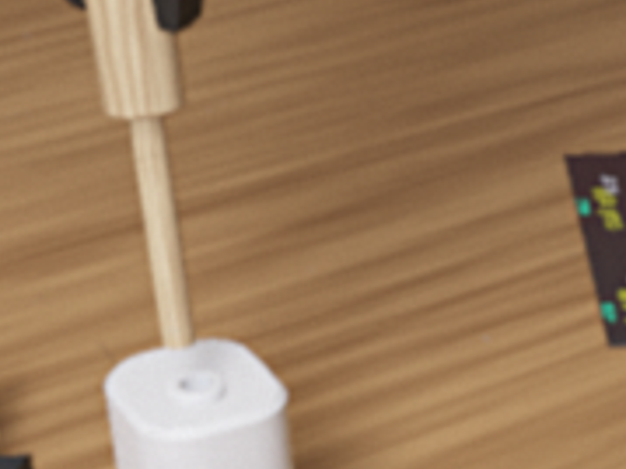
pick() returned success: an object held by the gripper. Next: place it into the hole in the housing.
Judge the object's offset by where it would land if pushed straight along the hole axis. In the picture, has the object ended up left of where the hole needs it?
Yes

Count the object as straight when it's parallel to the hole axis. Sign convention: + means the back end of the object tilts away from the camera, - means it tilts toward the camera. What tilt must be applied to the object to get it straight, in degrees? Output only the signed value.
-9

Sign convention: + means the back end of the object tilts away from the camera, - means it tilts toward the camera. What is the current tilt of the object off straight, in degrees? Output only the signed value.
+9
